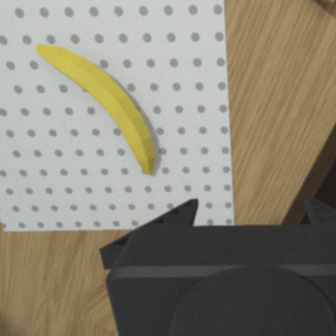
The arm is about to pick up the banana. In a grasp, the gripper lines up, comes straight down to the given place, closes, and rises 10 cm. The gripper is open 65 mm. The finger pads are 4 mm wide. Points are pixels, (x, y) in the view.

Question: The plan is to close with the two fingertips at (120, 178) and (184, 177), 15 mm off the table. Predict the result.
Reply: The fingers miss it, and close on air.
